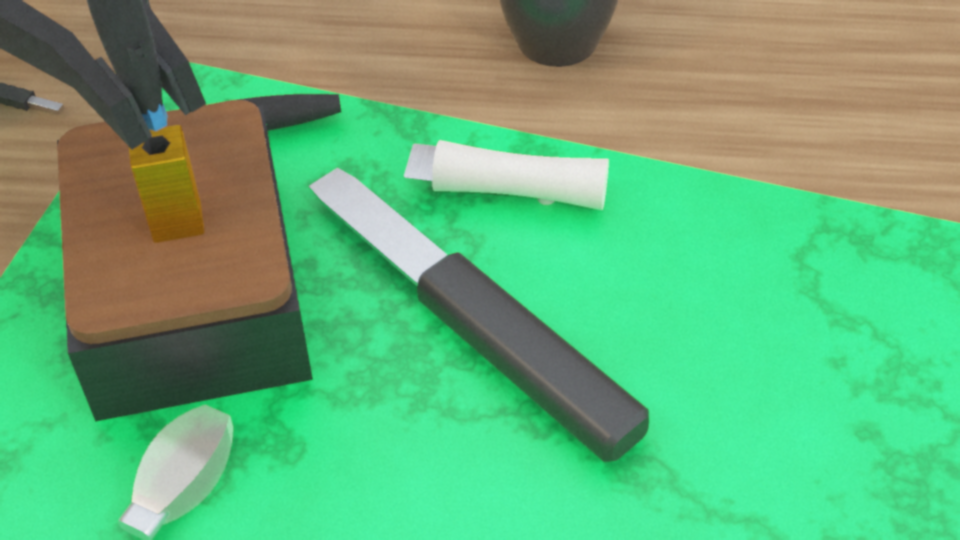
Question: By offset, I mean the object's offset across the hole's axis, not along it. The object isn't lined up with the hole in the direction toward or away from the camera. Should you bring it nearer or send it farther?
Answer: Farther
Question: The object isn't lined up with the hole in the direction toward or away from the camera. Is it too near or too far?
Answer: Too near
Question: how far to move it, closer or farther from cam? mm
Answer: farther, 3.7 mm
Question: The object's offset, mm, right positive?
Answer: 1.6 mm
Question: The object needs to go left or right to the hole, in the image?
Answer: Left
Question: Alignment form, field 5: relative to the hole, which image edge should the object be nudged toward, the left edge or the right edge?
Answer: Left edge
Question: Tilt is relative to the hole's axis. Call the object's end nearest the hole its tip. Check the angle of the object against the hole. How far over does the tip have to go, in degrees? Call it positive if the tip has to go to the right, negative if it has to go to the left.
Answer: -2.9°
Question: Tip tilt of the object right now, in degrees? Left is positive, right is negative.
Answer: -2.9°
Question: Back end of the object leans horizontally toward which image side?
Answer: Left
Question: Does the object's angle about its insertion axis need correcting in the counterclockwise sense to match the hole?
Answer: No.
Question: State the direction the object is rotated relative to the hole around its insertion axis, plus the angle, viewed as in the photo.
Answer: counterclockwise, 22.6°
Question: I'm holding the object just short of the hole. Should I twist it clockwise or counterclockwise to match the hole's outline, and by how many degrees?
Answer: Clockwise, 22.6 degrees.
